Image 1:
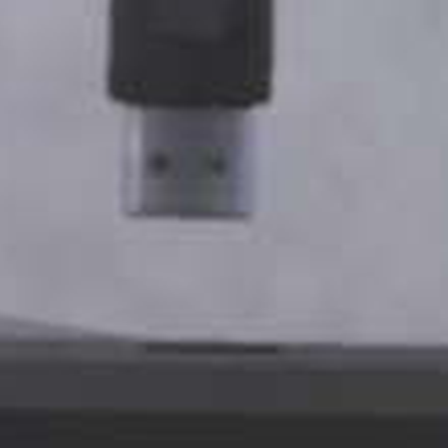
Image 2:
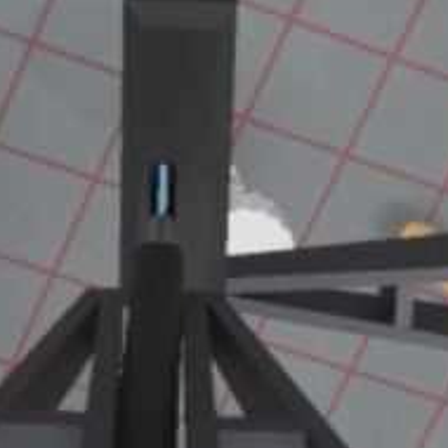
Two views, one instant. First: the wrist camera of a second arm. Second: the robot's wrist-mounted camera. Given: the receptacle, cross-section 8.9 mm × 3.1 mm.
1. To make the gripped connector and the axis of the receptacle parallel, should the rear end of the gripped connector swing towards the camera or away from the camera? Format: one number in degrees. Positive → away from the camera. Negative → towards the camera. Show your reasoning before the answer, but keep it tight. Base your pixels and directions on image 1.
If it were straight, the gripped connector would be seen about 85° from end-on
It's seen about 86° from end-on
Its rear end leans 86 - 85 = 1° away from the camera, so its tip points towards the camera
Answer: -1

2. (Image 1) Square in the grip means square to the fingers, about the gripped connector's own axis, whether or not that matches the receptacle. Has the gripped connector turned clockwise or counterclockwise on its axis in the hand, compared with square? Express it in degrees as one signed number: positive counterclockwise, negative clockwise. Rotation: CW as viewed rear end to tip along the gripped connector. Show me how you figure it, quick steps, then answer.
Across its tip, its midline runs from (122,216) to (252,219)
Square in the fingers, that would run from (122,216) to (252,219)
So it's rolled about 0°
Answer: 0

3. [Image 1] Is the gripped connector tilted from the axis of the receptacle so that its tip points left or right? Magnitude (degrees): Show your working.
Tip at (187,217)
10 mm back along its center line: (191,55)
If it were straight, that would be at (190,55)
The difference has a component of 0.3 px right
At about 15.72 px/mm, that's 0.3 / 15.72 = 0.0 mm
Its rear end leans asin(0.0 / 10) = 0° that way
Answer: 0°
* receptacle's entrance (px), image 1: (212,347)
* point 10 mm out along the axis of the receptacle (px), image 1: (215,182)
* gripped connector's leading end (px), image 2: (161,244)
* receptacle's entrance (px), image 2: (162,193)
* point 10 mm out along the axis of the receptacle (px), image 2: (162,242)
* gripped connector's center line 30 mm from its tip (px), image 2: (147,443)
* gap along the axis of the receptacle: 7.8 mm
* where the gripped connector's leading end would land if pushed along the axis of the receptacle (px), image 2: (161,206)
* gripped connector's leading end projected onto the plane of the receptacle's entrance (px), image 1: (184,347)
